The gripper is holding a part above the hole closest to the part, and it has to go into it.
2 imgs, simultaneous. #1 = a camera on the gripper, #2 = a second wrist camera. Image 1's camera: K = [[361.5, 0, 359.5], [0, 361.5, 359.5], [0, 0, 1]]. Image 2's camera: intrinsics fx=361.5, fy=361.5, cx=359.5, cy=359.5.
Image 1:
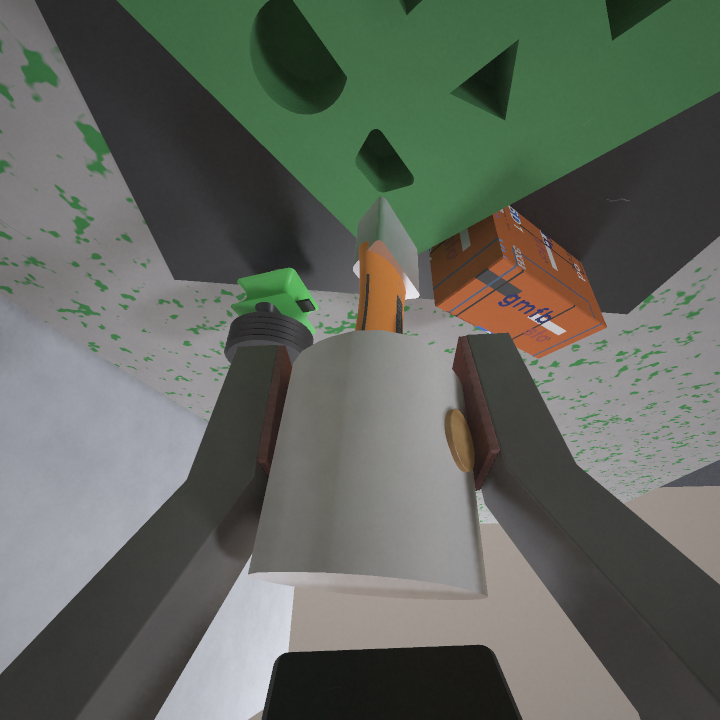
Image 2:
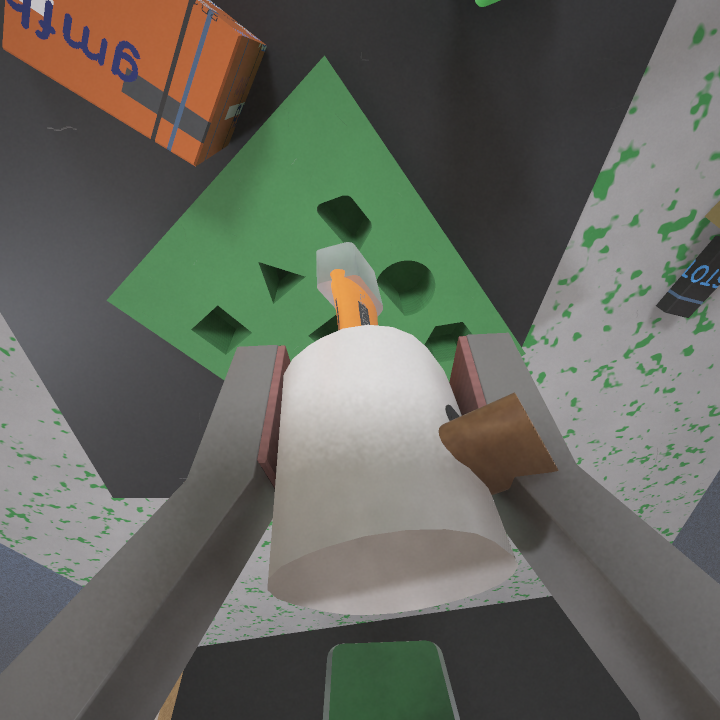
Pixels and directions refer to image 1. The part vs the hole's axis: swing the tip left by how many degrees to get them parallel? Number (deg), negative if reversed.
2
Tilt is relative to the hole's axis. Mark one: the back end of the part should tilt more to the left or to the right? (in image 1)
right
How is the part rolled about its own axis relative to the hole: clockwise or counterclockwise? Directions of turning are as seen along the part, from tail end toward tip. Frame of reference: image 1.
Clockwise
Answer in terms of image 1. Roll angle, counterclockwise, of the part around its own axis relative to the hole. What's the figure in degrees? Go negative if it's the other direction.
-5
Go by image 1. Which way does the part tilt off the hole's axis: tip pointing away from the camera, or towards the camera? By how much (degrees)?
Away, 5 degrees
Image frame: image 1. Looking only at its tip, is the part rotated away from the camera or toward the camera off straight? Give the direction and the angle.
Away from the camera, 5°
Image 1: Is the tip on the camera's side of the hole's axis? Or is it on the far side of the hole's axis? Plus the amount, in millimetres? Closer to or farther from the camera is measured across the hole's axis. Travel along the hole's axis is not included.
Camera's side, 1.8 mm
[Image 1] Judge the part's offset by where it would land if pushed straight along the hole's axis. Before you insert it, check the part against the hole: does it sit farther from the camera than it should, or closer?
Closer
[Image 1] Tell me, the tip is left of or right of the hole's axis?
Right
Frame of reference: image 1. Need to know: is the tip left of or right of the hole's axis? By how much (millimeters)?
Right, 0.8 mm
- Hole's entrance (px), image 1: [382, 167]
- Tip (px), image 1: [385, 219]
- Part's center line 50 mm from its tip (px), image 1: [380, 357]
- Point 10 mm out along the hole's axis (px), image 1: [382, 185]
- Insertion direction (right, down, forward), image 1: [0.02, -0.86, 0.51]
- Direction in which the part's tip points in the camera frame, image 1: [0.07, -0.81, 0.59]
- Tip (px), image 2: [348, 256]
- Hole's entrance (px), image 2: [347, 221]
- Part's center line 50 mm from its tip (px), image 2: [365, 367]
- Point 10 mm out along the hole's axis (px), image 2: [348, 230]
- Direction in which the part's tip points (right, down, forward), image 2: [-0.10, -0.69, 0.72]
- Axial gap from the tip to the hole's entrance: 29.3 mm
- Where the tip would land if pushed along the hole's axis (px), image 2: [346, 226]
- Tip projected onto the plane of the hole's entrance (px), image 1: [384, 161]
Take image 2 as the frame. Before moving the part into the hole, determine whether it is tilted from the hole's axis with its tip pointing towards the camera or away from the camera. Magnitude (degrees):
Towards, 5 degrees
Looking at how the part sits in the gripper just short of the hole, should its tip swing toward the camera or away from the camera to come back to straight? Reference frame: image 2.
Its tip should swing 5° away from the camera.
